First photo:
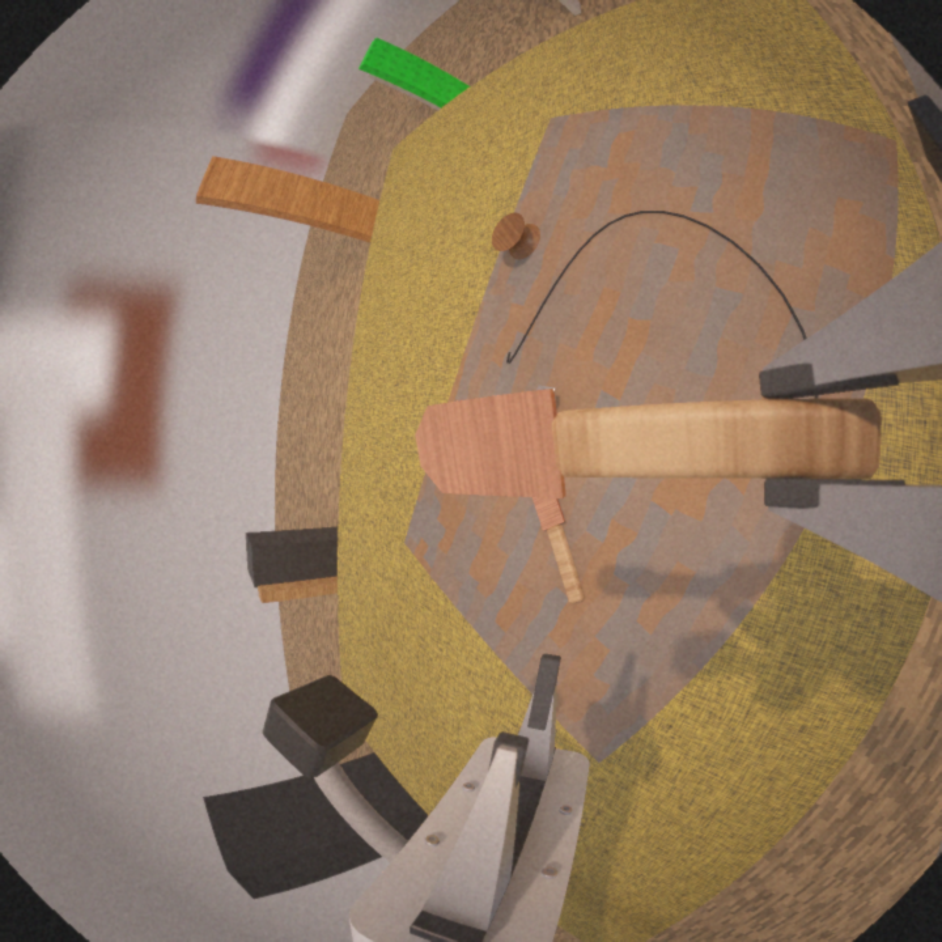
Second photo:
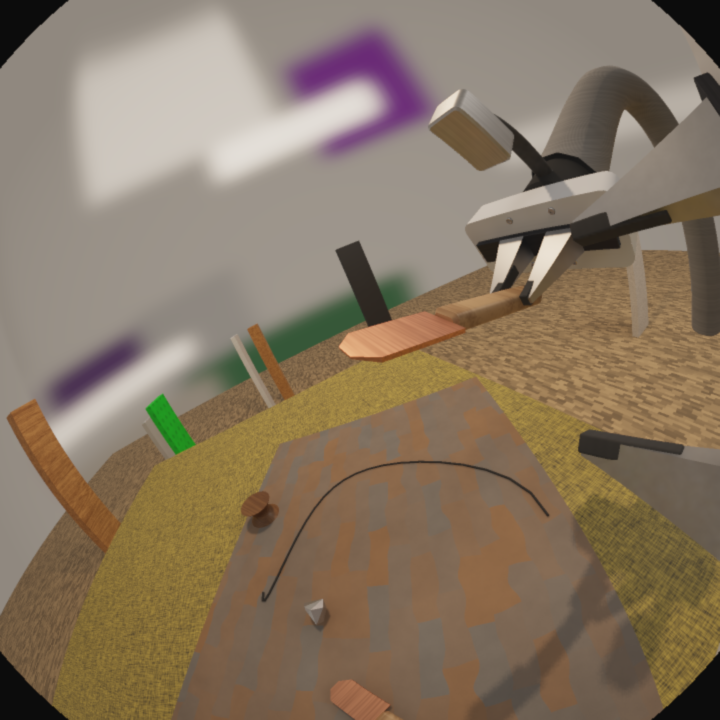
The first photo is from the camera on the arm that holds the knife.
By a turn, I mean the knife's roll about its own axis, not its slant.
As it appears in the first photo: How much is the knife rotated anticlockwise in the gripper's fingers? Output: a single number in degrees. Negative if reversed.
15

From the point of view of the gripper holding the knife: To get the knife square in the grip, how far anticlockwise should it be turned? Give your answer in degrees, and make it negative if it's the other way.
-15

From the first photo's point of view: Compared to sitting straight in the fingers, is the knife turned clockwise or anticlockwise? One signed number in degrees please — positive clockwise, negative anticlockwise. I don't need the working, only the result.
-15
